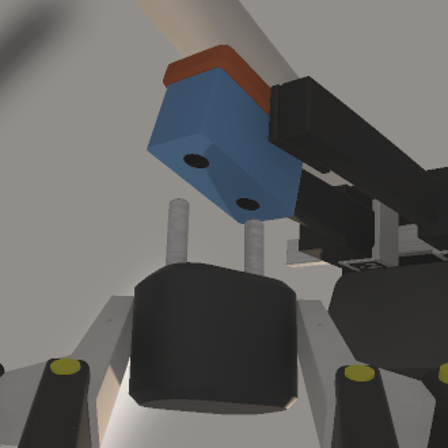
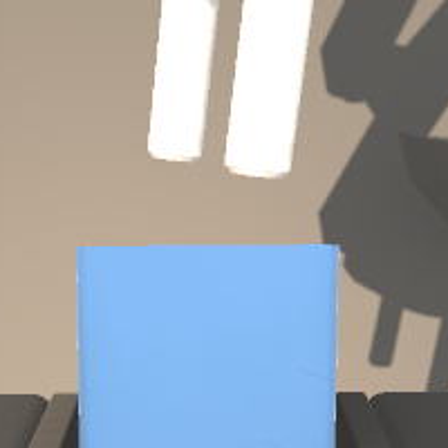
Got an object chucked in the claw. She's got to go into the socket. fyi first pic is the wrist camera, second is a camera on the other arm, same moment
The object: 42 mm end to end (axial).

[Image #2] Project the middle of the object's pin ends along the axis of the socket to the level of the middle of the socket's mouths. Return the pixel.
(210, 262)
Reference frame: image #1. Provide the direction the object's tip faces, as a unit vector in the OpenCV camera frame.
[0.02, -0.93, 0.36]
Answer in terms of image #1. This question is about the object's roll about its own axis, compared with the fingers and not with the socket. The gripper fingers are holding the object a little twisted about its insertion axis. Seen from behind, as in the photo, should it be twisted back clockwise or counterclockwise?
Counterclockwise
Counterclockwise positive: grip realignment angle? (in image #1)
+31°
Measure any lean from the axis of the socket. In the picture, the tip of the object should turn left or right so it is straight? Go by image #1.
right
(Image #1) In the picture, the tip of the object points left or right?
left
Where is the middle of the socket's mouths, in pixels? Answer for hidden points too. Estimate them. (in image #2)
(210, 263)
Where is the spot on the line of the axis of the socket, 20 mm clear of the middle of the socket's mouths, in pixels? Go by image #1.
(202, 265)
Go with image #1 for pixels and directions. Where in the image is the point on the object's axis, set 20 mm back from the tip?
(215, 300)
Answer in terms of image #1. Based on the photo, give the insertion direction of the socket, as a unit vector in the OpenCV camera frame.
[0.21, -0.89, 0.40]
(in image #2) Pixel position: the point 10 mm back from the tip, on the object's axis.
(227, 20)
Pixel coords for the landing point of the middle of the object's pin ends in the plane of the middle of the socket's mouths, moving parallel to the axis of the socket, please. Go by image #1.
(224, 184)
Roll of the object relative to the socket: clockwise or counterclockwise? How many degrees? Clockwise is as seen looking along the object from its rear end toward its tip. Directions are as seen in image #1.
20° counterclockwise
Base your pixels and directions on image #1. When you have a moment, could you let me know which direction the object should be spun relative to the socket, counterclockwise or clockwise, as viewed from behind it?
Clockwise
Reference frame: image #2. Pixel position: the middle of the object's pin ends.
(210, 167)
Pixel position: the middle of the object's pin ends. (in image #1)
(218, 212)
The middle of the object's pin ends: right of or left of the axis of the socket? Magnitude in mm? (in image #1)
0.4 mm right
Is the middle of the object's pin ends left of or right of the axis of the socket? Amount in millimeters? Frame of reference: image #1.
0.4 mm right
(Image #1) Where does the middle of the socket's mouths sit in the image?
(223, 183)
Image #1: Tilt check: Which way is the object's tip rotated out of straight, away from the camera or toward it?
The tip is rotated 2° toward the camera.
